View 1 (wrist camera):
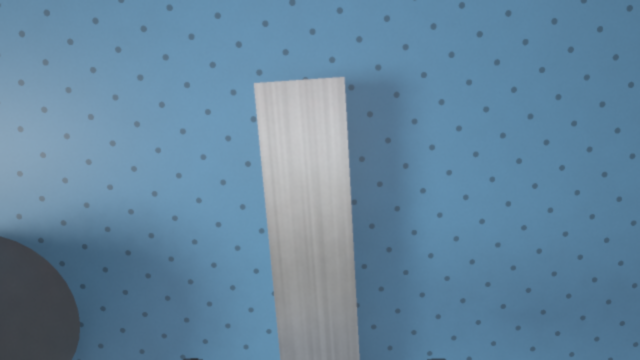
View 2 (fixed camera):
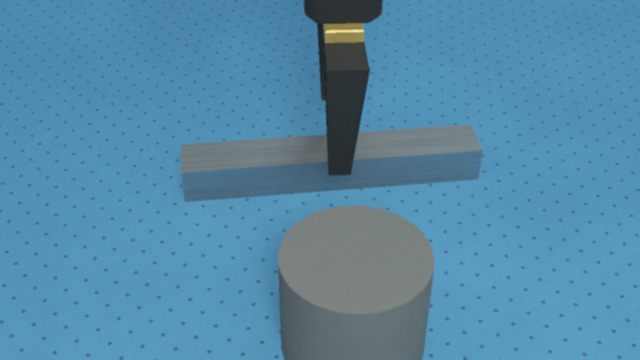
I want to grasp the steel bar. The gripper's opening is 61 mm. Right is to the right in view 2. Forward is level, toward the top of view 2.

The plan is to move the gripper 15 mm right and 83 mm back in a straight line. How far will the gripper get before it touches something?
About 40 mm
